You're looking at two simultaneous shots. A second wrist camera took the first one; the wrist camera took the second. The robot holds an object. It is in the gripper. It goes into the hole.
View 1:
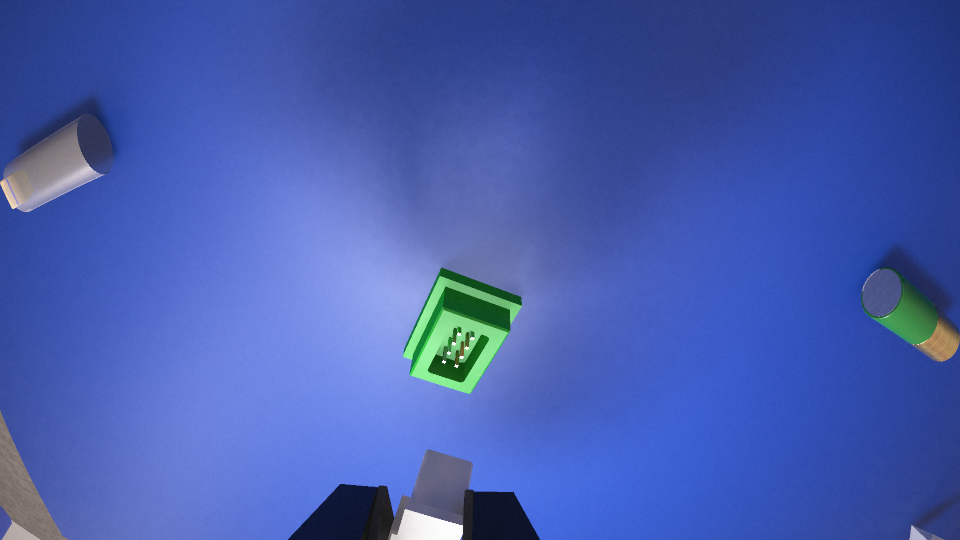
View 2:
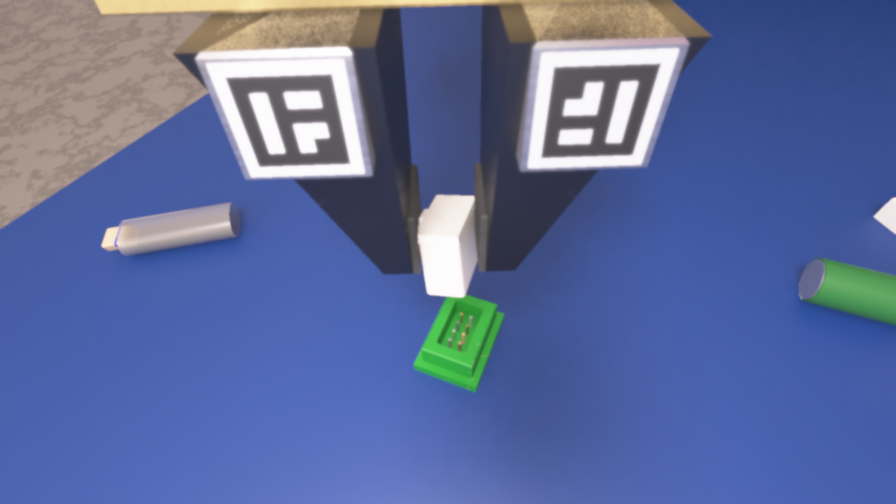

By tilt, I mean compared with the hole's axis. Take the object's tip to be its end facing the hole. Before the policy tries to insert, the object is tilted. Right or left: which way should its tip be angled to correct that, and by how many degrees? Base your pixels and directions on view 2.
Left, 5 degrees
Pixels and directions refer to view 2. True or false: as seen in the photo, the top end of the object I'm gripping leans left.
True
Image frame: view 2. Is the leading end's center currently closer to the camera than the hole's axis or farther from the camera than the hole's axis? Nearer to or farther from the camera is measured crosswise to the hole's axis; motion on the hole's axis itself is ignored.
closer
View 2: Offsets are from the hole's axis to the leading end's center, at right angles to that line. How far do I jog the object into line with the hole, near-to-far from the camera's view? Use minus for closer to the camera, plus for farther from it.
+4.1 mm
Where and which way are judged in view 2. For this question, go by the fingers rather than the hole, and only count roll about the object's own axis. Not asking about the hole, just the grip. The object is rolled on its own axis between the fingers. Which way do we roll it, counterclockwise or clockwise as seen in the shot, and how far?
Counterclockwise, 16°
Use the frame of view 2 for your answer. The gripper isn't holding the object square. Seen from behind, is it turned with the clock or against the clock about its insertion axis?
It's turned with the clock.
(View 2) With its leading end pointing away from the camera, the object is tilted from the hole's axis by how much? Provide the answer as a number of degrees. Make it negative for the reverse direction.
-16
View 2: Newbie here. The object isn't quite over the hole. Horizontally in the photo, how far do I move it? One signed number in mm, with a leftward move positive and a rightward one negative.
-1.5 mm
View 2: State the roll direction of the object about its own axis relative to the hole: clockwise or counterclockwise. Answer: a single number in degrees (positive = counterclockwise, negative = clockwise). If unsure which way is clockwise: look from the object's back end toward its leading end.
8
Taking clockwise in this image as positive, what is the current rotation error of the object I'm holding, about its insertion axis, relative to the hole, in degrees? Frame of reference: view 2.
-8°
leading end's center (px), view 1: [440, 484]
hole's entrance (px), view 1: [457, 355]
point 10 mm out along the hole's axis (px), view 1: [454, 389]
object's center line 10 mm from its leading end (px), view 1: [430, 523]
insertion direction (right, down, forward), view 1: [0.02, -0.56, 0.83]
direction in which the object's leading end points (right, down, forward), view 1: [0.10, -0.30, 0.95]
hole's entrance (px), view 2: [460, 325]
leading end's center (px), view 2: [453, 275]
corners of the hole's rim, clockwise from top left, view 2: [456, 299], [484, 309], [465, 353], [435, 343]
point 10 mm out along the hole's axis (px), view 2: [460, 306]
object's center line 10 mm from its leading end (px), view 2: [449, 238]
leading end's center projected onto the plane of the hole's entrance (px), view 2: [455, 338]
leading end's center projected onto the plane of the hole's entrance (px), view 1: [450, 368]
